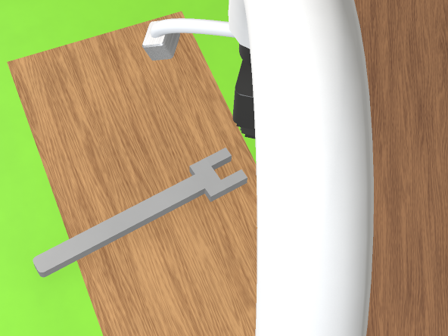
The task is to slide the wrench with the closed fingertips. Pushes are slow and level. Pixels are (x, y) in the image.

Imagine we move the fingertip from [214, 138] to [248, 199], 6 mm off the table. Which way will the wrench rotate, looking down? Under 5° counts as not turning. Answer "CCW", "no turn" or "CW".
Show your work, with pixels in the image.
In the image, it goes mostly down.
The center of mass is at [148, 210].
The push's line passes right of the center of mass.
Pushing down, right of the center of mass, turns it clockwise.
Answer: CW
